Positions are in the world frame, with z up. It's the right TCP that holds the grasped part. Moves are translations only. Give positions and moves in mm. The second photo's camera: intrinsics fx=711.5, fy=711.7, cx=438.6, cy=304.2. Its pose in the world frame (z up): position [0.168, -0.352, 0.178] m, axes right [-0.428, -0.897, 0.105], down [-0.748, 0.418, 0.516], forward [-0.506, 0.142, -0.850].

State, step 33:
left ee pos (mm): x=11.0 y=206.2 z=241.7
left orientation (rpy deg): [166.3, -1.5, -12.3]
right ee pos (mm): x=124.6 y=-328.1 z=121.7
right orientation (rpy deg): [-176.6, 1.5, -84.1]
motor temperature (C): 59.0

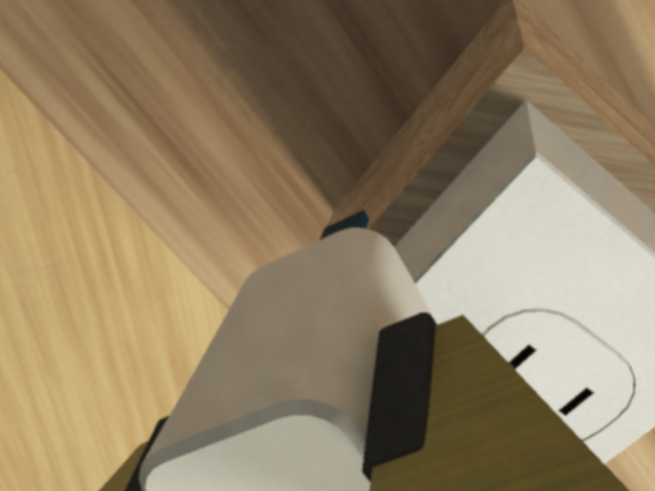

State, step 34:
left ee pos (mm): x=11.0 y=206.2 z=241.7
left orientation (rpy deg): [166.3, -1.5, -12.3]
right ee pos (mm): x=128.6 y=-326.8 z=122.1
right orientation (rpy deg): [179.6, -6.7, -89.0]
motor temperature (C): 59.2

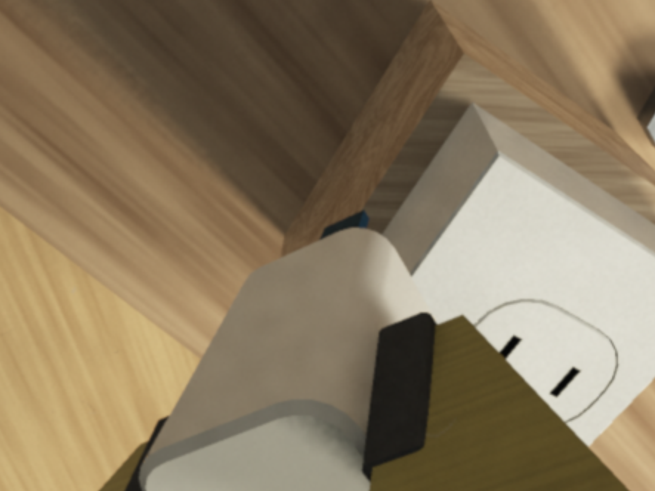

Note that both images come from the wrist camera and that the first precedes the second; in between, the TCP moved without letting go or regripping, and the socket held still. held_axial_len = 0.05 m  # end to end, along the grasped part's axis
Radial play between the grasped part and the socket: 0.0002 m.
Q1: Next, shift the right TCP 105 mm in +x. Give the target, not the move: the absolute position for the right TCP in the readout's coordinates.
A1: x=233.6 y=-326.8 z=122.1

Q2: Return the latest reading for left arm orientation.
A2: [166.3, -1.5, -12.3]
